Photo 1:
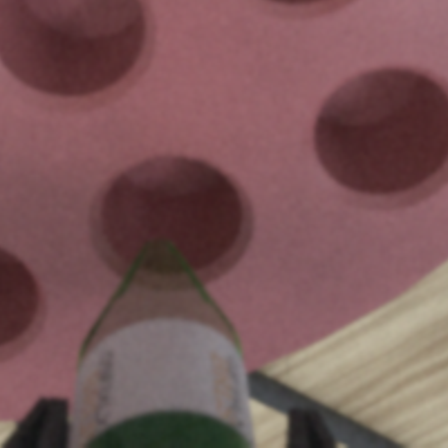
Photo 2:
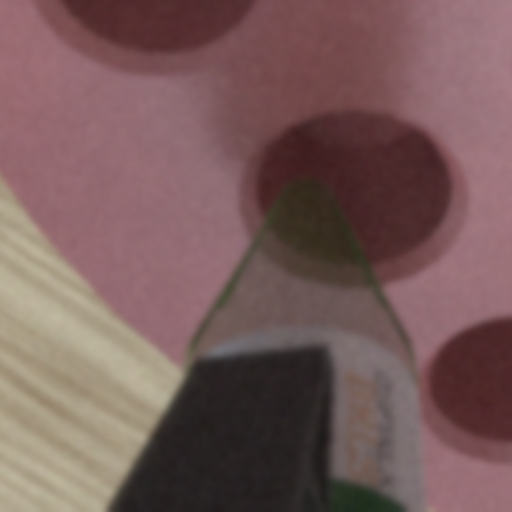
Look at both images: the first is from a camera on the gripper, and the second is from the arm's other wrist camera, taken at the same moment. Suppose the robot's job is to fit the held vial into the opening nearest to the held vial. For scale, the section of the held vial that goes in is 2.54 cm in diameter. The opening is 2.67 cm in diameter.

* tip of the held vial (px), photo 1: (158, 252)
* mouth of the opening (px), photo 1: (171, 224)
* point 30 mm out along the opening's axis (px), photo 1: (165, 373)
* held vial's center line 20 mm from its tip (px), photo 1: (160, 344)
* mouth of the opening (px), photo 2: (353, 202)
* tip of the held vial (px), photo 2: (306, 195)
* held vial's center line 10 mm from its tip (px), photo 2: (304, 262)
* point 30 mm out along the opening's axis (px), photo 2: (350, 427)
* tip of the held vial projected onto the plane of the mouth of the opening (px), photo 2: (307, 193)
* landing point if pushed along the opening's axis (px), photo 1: (158, 250)

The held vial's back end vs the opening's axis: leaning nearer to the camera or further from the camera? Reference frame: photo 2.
further

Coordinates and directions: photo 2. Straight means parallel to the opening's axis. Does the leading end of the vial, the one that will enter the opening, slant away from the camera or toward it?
toward

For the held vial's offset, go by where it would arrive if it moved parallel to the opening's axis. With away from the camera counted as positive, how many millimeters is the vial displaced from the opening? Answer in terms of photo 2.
-1 mm
